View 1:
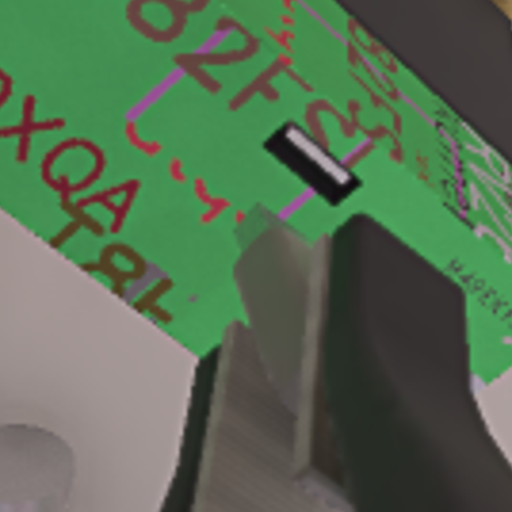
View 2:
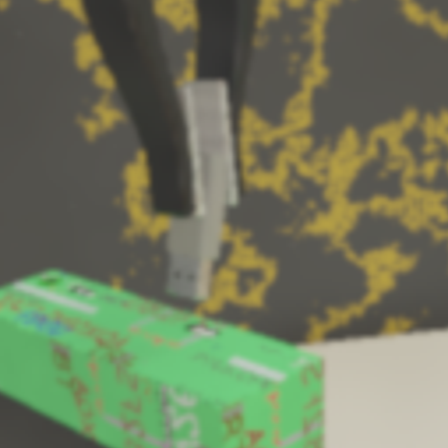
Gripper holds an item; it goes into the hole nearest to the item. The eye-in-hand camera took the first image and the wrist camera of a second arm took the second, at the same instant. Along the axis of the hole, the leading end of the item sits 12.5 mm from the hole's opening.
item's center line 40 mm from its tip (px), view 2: (203,157)
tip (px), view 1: (284,244)
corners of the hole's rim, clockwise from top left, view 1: (259,144), (290,117), (364,182), (334,208)
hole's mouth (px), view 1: (312,163)
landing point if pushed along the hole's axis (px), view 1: (287,187)
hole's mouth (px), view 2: (201,330)
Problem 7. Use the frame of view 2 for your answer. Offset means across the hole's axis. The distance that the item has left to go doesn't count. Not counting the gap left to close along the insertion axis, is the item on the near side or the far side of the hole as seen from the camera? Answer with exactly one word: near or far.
near
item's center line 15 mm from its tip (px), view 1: (306,295)
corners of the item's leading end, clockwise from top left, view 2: (166,291), (177,291), (207,299), (196,299)
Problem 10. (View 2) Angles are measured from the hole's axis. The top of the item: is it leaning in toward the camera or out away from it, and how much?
Out away from the camera, 11 degrees
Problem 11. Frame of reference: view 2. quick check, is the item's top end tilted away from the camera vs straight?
yes
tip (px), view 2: (187,295)
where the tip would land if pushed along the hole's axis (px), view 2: (190,335)
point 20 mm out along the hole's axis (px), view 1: (310,255)
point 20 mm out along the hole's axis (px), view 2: (196,266)
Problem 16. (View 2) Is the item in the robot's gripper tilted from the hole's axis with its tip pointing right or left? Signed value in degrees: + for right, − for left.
-12
